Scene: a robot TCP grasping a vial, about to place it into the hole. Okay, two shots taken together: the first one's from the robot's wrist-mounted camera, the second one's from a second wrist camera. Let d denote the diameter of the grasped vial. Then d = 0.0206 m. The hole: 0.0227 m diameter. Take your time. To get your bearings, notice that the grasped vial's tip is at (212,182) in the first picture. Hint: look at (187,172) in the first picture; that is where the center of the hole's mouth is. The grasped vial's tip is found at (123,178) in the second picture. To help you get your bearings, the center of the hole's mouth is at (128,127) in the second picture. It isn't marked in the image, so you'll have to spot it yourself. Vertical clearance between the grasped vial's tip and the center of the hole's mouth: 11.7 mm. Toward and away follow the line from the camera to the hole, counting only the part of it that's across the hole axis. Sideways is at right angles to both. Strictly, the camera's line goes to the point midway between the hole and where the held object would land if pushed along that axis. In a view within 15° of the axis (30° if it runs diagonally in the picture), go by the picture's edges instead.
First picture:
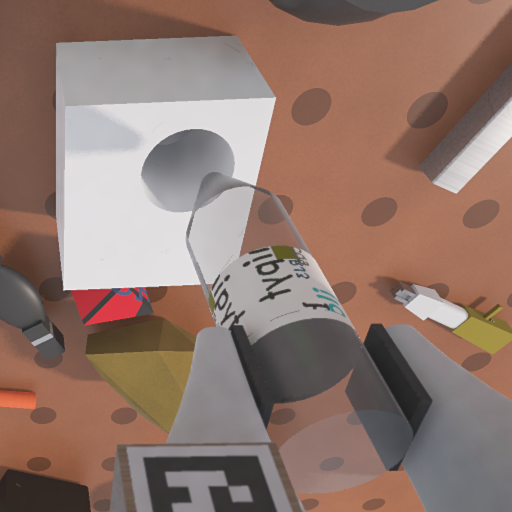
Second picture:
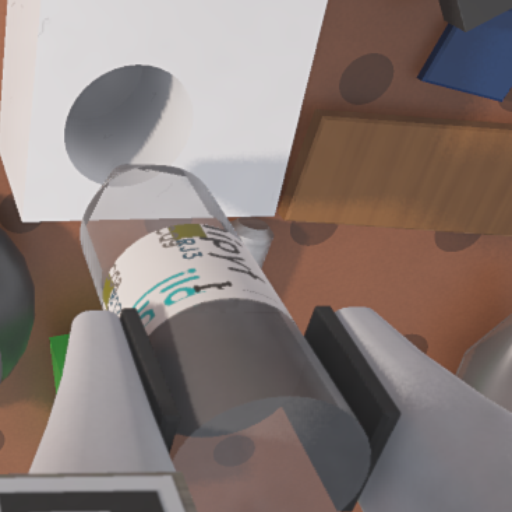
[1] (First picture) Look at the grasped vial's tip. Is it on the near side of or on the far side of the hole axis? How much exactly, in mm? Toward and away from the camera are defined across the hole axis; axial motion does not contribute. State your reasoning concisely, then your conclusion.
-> The first picture: tip at (212,182), hole at (187,172)
The second picture: tip at (123,178), hole at (128,127)
Let g be the gap along the axis, d the offset away from the first picture's camera, and s the offset to the right in the first picture
s ≈ 4.5 mm
In the first picture it looks 4.1 mm out along the axis: 0.55 g + 0.84 d - 0.02 s = 4.1
In the second picture it looks 6.7 mm out along the axis: 0.44 g - 0.88 d - 0.16 s = 6.7
Solving: g = 11.6 mm, d = -2.6 mm
=> near side, 2.6 mm
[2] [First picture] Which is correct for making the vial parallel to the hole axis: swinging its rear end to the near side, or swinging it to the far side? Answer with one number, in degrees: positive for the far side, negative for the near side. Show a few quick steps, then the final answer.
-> If it were straight, the vial would be seen about 35° from end-on
It's seen about 36° from end-on
Its rear end leans 36 - 35 = 1° to the far side, so its tip points to the near side
=> -1
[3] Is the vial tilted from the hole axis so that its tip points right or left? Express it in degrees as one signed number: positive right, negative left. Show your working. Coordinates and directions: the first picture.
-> Tip at (212,182)
50 mm back along its center line: (284,334)
If it were straight, that would be at (274,333)
The difference has a component of 9.1 px right
At about 6.03 px/mm, that's 9.1 / 6.03 = 1.5 mm
Its rear end leans asin(1.5 / 50) = 2° that way, so its tip points left
=> -2
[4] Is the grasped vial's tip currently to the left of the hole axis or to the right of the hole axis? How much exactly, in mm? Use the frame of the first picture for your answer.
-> right, 4.5 mm
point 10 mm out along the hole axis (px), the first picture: (195,195)
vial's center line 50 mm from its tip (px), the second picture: (201,338)
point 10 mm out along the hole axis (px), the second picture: (142,149)
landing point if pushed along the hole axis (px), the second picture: (108,151)
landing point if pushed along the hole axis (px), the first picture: (201,155)
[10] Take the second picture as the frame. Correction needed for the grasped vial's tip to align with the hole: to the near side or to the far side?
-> near side
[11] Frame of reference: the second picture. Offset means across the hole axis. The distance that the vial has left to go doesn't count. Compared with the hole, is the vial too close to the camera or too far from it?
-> Too far
